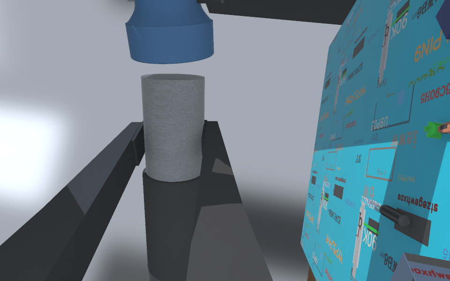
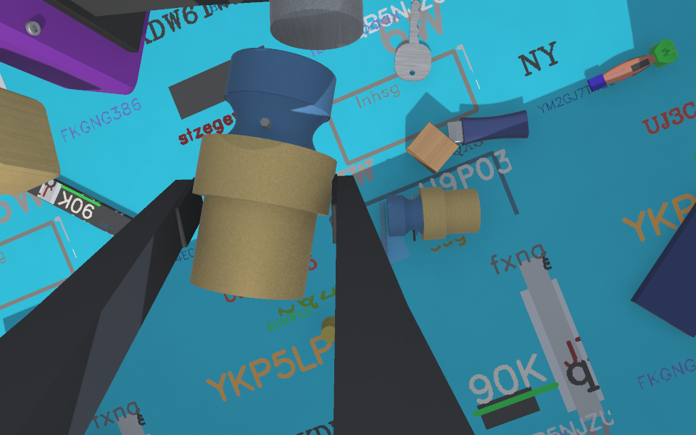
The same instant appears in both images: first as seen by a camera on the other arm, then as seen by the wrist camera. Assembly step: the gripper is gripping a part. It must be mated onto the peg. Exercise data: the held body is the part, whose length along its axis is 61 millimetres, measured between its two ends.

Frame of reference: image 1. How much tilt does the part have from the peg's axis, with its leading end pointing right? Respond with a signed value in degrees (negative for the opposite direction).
4.4
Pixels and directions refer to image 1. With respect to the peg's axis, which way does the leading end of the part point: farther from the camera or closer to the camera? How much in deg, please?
Farther, 9.5°
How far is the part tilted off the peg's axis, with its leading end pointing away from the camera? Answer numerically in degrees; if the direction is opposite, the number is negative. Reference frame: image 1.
9.5
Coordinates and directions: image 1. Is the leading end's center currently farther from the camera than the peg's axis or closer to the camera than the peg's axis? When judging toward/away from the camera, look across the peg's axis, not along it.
Closer
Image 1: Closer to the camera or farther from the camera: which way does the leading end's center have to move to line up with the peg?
Farther
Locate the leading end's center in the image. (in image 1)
(173, 54)
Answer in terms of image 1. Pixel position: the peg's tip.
(173, 76)
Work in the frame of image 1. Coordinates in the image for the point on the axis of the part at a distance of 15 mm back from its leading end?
(168, 8)
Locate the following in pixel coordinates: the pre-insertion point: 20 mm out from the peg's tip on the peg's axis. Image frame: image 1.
(172, 22)
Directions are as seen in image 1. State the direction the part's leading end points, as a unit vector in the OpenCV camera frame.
[0.02, 0.88, 0.47]
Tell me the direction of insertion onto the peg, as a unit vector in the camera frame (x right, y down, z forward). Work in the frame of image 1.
[-0.03, 0.95, 0.30]
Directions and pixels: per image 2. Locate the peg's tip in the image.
(317, 31)
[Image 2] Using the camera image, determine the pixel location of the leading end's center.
(284, 70)
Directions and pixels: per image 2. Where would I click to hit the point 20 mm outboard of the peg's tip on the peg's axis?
(318, 105)
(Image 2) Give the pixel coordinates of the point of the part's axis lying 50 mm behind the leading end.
(255, 248)
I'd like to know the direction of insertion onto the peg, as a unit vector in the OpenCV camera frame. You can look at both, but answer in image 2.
[-0.02, -1.00, 0.03]
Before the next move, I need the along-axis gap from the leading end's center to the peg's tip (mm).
8.8 mm
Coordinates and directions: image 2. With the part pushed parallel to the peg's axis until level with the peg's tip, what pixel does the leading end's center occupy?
(284, 39)
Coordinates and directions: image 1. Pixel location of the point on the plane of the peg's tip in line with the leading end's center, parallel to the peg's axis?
(173, 79)
